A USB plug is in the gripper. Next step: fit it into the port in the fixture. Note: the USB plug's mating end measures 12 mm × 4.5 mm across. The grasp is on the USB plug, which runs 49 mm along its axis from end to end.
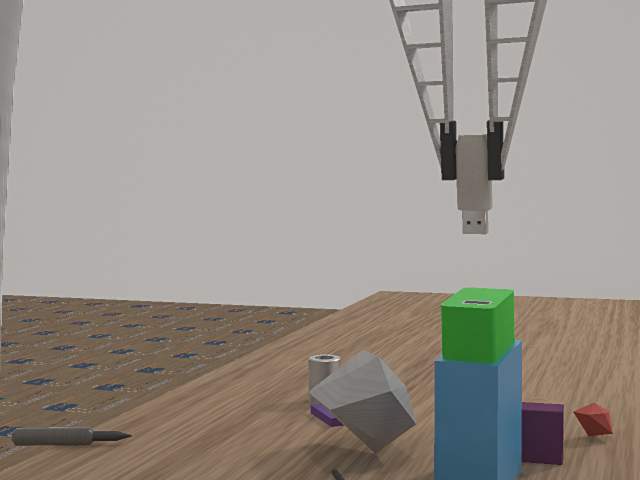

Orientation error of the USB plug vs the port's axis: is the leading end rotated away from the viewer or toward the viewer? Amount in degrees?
0°
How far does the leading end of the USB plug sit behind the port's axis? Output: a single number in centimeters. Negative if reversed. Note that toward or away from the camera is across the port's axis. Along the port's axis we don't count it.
0.0
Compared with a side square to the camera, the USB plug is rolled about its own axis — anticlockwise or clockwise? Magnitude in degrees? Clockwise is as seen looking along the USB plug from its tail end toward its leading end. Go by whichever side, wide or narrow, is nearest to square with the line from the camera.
clockwise, 17°
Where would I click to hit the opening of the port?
[476, 302]
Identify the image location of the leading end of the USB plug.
[475, 233]
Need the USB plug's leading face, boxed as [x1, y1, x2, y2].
[462, 232, 488, 234]
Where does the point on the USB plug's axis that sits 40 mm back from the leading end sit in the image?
[473, 152]
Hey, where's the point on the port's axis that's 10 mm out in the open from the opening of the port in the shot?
[476, 283]
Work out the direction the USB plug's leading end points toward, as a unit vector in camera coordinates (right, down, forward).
[0.05, 0.98, 0.17]
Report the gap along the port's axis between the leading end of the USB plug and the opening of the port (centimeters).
3.5 cm
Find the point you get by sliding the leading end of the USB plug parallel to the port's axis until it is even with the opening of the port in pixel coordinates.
[477, 302]
